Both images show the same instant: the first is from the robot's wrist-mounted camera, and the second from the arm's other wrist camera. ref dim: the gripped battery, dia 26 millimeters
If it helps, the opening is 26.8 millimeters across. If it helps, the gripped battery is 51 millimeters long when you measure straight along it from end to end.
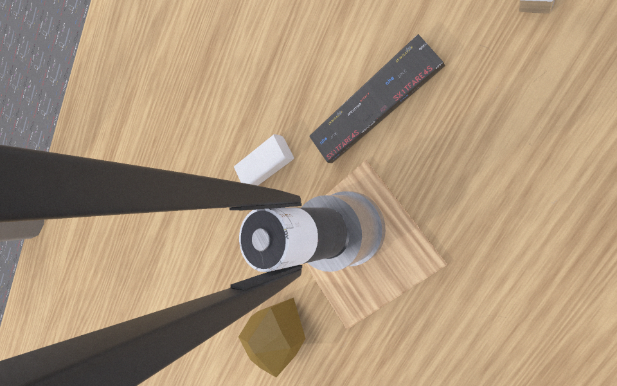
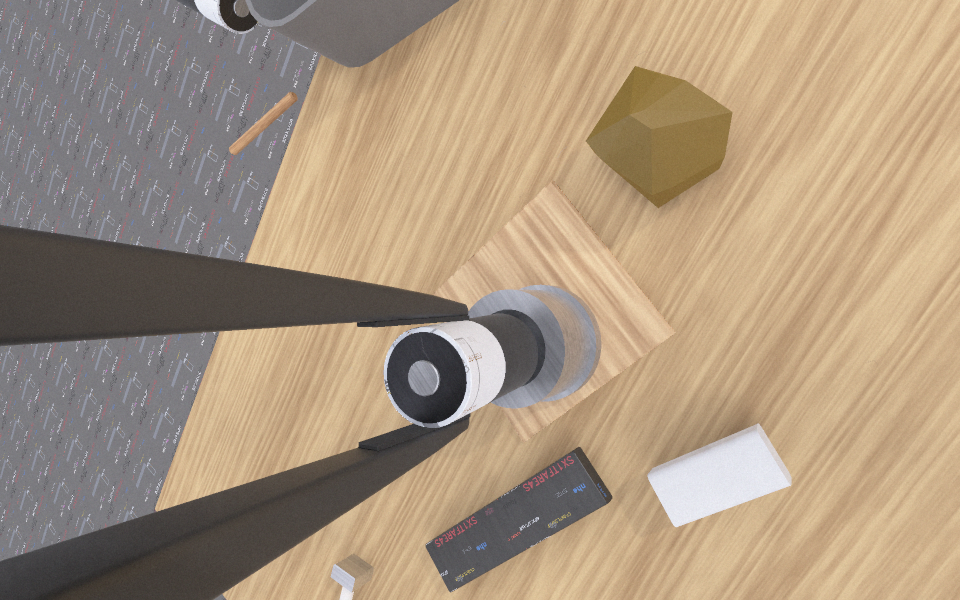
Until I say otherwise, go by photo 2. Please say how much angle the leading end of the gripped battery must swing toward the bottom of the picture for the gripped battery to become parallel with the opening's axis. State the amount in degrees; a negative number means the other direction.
3
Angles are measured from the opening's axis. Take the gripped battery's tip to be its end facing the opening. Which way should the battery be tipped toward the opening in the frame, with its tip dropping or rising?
dropping
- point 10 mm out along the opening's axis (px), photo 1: [317, 235]
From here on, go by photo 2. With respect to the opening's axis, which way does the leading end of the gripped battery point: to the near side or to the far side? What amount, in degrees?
far side, 3°
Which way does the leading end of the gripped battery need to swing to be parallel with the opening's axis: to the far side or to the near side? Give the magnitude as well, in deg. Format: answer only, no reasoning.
near side, 3°
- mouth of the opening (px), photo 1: [325, 233]
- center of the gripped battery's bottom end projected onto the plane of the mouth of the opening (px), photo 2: [506, 351]
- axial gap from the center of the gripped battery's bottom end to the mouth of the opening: 3 mm
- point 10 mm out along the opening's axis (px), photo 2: [495, 351]
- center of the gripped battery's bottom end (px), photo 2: [501, 352]
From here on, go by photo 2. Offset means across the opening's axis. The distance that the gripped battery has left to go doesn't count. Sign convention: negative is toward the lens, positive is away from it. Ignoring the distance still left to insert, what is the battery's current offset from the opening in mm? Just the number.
1
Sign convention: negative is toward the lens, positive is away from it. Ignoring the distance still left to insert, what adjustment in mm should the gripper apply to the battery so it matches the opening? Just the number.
-1
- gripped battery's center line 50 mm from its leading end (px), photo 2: [425, 377]
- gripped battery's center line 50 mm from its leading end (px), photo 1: [262, 239]
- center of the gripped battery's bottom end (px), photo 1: [324, 232]
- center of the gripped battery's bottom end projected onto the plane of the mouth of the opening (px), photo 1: [327, 231]
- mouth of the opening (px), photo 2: [508, 348]
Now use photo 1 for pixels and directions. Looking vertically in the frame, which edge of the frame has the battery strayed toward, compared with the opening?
The top edge
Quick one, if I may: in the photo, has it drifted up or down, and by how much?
Up, 1 mm
